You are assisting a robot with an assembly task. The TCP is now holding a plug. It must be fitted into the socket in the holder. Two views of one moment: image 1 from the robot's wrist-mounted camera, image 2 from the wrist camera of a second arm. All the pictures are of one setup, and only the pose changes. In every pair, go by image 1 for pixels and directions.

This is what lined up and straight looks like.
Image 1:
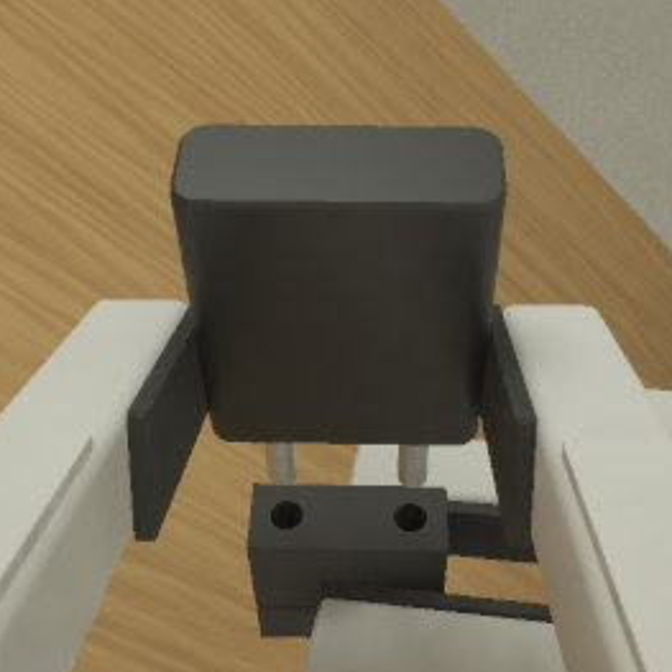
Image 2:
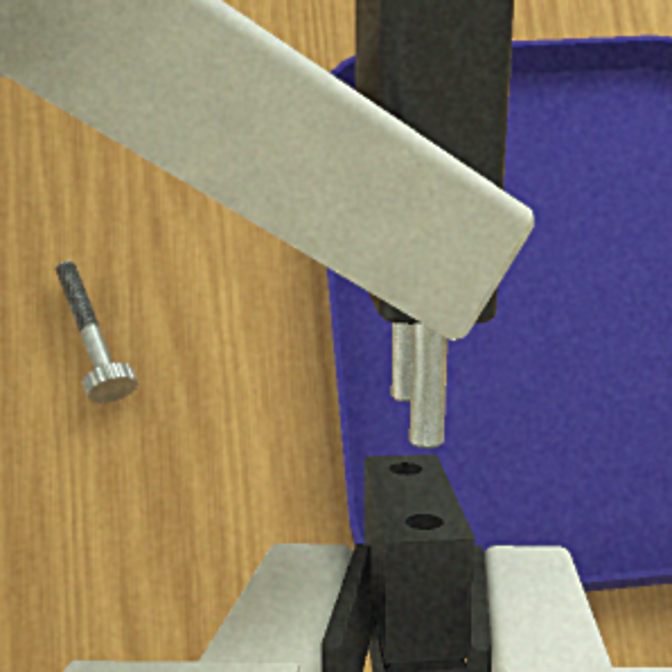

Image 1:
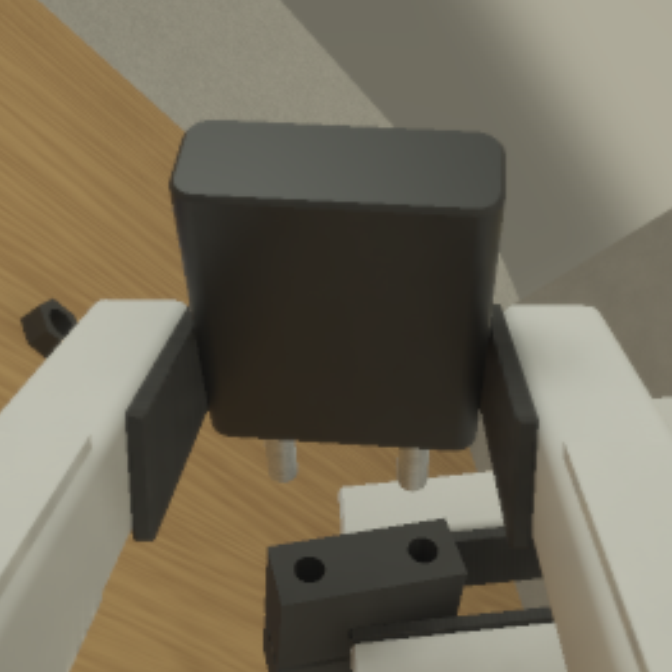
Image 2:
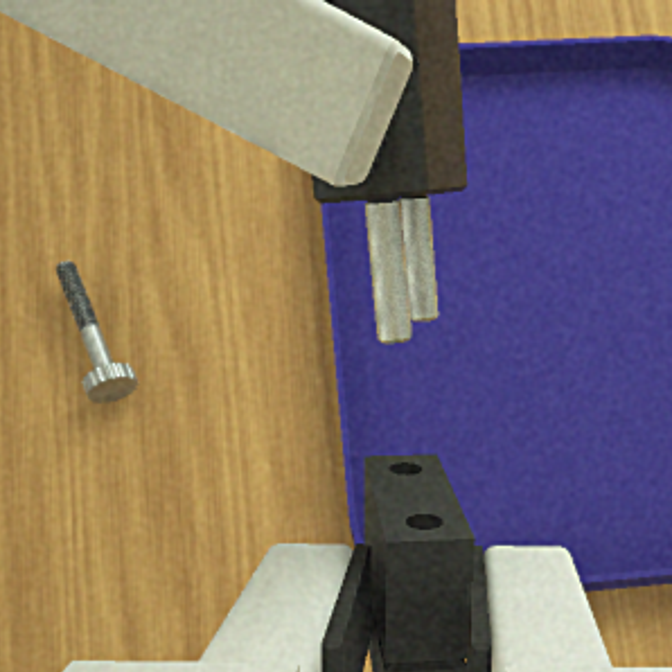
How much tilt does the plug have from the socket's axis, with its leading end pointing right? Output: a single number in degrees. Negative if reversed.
4
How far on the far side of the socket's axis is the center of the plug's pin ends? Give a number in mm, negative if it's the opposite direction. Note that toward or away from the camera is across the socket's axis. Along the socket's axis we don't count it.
-2.0
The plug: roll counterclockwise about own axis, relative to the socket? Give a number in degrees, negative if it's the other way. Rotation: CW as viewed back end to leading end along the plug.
-19
